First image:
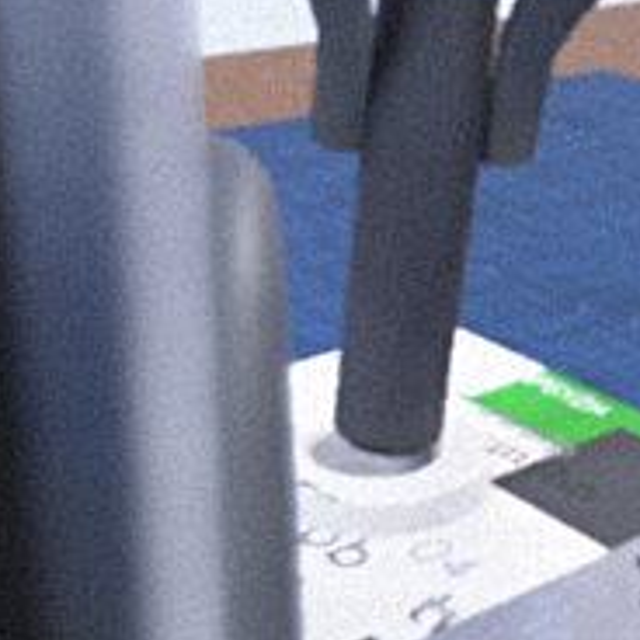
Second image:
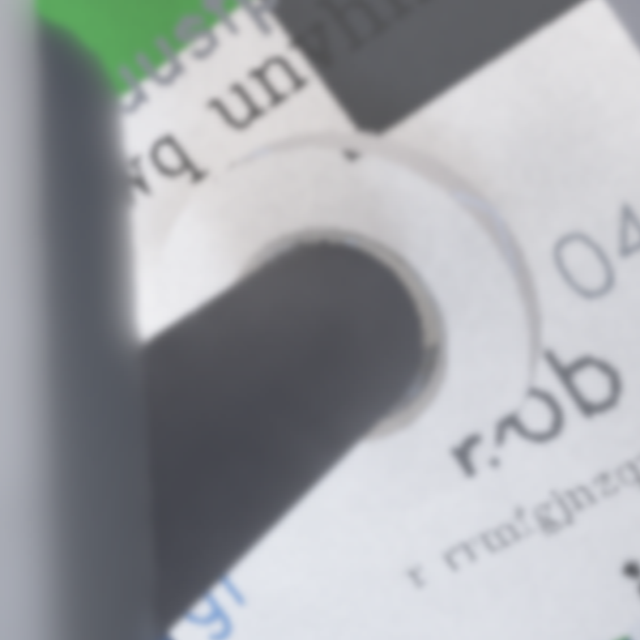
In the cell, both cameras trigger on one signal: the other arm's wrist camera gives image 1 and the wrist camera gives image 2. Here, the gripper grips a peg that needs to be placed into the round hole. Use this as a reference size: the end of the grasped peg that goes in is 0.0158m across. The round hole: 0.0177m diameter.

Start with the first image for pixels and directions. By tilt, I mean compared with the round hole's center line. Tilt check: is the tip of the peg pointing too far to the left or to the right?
left
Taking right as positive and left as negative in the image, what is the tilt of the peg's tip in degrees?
-6°
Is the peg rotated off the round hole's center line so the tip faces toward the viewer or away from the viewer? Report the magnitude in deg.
4 degrees toward
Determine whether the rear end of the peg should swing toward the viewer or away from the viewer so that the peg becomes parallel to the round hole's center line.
toward
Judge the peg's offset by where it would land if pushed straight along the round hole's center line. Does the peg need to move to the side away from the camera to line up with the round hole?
Yes
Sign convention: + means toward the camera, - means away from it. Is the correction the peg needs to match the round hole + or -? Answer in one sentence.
The correction is -.
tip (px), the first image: (385, 439)
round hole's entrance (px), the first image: (372, 445)
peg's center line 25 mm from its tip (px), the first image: (405, 269)
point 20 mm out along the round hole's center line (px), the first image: (373, 314)
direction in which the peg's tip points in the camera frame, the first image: [-0.09, 0.95, 0.31]
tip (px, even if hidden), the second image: (342, 325)
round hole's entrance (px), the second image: (335, 338)
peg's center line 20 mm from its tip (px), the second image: (244, 404)
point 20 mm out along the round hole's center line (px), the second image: (255, 444)
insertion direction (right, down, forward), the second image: [0.39, -0.47, 0.79]
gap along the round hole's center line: 1.4 mm
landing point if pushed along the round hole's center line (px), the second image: (347, 319)
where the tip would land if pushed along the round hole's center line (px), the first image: (385, 448)
